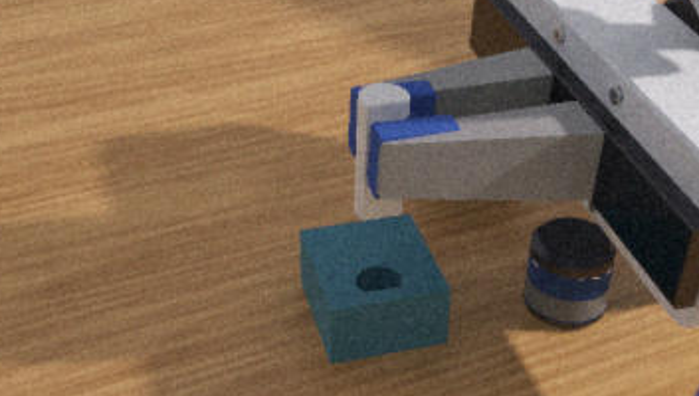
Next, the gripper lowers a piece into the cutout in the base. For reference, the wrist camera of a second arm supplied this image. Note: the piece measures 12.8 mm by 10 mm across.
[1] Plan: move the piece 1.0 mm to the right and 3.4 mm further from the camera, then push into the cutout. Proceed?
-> No. Swing the piece's rear end 3 deg further from the camera, pivoting on its tip. Then make that move, and guide it straight in.

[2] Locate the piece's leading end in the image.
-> (377, 210)

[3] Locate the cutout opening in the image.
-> (379, 280)

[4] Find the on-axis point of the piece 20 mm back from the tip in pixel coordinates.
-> (381, 148)

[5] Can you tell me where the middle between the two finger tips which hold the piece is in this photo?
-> (362, 142)

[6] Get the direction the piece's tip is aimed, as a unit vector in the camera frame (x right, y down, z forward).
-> [-0.06, 0.80, 0.60]

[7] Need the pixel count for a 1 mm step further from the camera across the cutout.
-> 2.2
